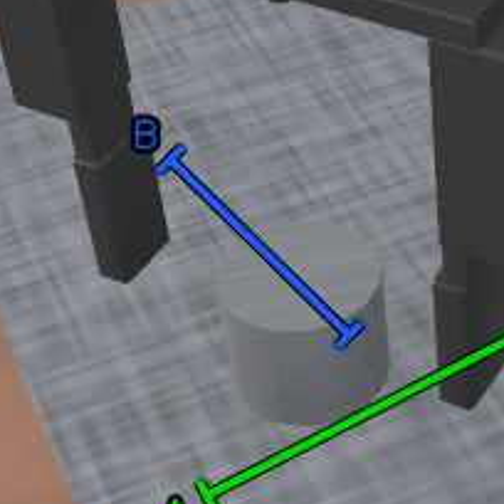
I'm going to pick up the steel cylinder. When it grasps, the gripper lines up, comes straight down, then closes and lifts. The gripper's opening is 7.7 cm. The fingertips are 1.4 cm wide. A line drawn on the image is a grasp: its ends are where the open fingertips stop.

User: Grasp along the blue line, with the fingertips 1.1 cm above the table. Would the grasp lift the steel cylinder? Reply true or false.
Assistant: false
